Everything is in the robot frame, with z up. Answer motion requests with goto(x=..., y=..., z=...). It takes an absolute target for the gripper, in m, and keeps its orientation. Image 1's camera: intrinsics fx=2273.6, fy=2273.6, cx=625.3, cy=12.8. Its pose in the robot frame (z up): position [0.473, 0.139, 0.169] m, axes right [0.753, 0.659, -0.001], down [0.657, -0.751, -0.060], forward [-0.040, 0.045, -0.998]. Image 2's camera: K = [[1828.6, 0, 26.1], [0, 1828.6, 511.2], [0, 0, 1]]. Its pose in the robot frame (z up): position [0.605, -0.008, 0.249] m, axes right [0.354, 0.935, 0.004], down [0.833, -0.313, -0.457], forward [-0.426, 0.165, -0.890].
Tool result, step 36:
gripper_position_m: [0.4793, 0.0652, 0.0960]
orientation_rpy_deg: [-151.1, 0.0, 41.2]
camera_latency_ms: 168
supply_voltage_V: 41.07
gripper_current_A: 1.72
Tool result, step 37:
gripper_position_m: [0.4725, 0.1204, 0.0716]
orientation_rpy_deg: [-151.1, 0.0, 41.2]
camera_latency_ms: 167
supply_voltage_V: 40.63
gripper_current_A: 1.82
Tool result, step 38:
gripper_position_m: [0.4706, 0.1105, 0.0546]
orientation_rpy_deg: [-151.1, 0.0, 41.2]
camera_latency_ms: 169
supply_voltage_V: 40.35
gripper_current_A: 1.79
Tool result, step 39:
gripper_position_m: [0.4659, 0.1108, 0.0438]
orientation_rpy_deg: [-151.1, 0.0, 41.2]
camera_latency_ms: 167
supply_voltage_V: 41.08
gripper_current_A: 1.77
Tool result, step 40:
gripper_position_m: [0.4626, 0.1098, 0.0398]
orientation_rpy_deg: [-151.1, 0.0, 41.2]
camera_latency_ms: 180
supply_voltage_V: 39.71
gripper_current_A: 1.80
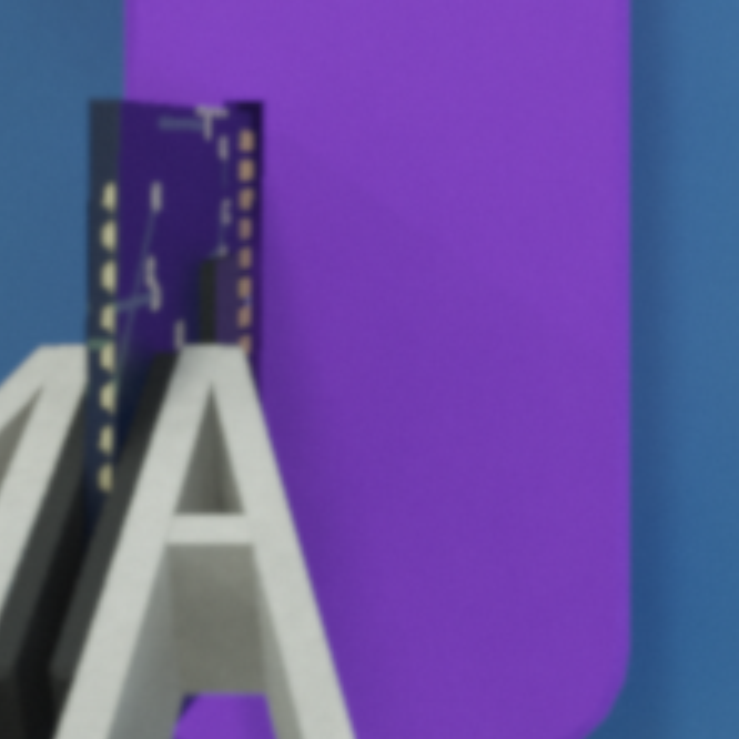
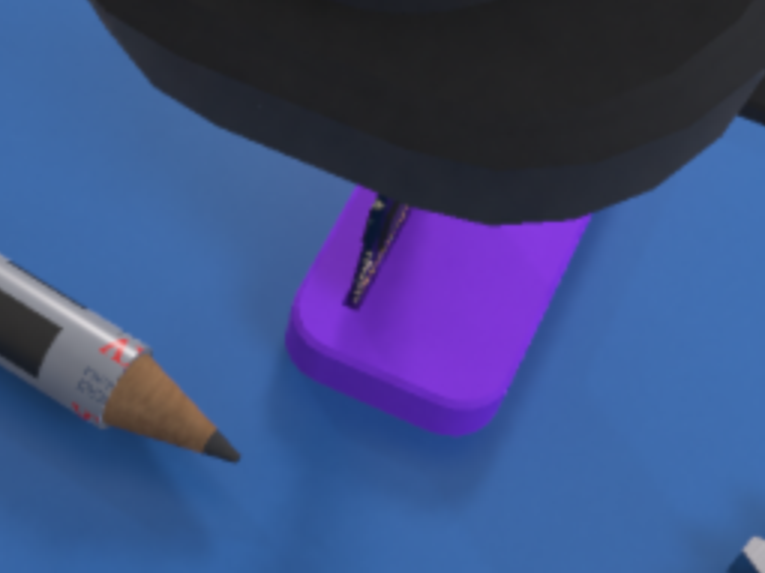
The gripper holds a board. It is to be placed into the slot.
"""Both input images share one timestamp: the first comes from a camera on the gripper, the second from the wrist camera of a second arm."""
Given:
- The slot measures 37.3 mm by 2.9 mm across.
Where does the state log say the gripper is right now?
[0.4626, 0.1098, 0.0398]
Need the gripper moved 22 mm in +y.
goto(x=0.4626, y=0.1318, z=0.0398)
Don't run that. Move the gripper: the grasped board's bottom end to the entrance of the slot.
goto(x=0.4624, y=0.1100, z=0.0383)
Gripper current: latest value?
1.80 A
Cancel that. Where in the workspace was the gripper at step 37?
[0.4725, 0.1204, 0.0716]
